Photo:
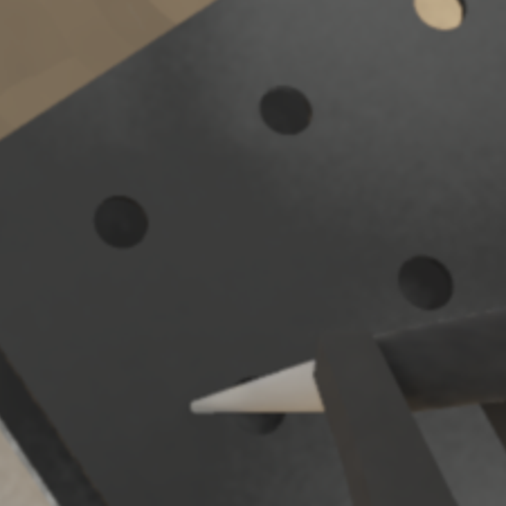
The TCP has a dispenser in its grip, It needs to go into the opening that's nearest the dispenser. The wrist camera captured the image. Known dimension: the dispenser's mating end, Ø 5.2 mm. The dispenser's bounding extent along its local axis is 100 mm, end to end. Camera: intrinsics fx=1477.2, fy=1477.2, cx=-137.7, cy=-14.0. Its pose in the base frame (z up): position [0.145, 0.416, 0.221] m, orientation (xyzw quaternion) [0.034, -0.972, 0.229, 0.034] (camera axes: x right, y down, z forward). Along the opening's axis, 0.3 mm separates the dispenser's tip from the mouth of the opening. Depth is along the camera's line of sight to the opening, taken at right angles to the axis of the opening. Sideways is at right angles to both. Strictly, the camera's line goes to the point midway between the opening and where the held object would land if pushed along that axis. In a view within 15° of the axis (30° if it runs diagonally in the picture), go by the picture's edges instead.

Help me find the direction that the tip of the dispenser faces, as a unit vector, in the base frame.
[0.22, -0.08, -0.97]
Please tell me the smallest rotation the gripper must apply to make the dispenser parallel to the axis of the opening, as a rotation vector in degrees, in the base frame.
[2, 17, -1]
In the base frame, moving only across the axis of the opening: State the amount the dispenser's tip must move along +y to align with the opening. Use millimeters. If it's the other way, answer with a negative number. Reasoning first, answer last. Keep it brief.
Move toward the bottom of the picture ≈ 2.9 mm, along [-0.53, 0.85, -0.01]
Move to the far side ≈ 5.7 mm, along [-0.85, -0.52, 0.09]
y: 2.9 × 0.85 + 5.7 × -0.52 = -0.5 mm
Final answer: -0.5
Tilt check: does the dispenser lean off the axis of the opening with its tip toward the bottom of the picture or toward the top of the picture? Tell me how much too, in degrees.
up, 10°
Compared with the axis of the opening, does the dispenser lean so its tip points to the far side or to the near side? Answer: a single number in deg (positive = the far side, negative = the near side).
-14
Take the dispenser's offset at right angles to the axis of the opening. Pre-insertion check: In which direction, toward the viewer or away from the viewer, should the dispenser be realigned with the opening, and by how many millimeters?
Away from the viewer, 5.7 mm
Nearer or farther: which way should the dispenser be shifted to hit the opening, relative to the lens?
Farther
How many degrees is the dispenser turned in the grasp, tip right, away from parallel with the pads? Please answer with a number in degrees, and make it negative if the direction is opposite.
-17
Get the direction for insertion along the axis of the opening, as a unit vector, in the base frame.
[-0.08, -0.06, -1.00]
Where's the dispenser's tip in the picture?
(195, 406)
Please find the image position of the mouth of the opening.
(257, 405)
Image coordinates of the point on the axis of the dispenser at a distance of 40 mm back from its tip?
(451, 363)
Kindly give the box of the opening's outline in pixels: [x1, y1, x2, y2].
[228, 376, 285, 435]
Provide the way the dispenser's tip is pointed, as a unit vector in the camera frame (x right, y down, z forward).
[-0.29, 0.34, 0.89]
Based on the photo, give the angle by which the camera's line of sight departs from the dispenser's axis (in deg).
30°
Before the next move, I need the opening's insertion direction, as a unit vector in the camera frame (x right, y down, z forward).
[0.00, 0.40, 0.92]
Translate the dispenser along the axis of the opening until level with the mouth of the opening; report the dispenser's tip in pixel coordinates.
(194, 407)
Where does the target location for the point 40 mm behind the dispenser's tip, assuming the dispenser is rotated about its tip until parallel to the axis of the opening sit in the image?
(304, 336)
